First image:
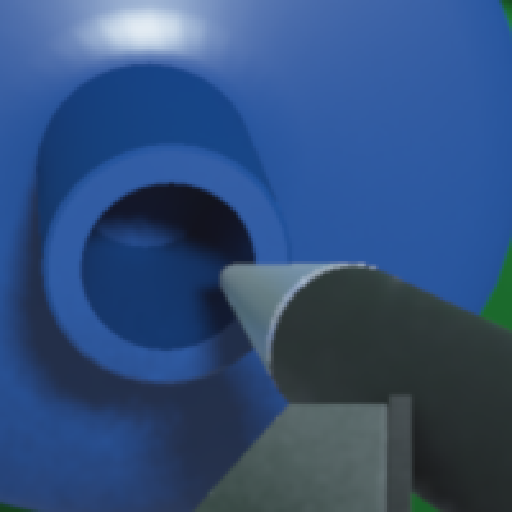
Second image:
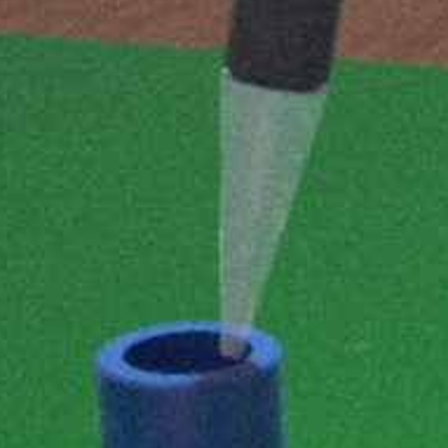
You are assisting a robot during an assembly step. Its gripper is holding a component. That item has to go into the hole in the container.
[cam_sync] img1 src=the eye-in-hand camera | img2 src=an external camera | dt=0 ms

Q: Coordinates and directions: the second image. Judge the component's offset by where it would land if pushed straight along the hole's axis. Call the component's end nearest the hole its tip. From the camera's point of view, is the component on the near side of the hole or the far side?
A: The near side.
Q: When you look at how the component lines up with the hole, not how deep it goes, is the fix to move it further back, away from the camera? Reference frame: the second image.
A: Yes
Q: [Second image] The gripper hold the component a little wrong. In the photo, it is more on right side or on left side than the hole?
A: Right side
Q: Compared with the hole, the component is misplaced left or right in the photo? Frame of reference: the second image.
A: Right
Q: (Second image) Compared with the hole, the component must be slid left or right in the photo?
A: Left
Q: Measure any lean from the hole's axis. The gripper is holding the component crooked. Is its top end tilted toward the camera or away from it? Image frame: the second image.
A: away
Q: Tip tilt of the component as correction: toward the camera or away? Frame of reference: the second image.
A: As correction, the tip should be tilted 4° away from the camera.
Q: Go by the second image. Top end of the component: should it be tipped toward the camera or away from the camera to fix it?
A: toward
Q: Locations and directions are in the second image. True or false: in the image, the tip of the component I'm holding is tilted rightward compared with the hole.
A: False
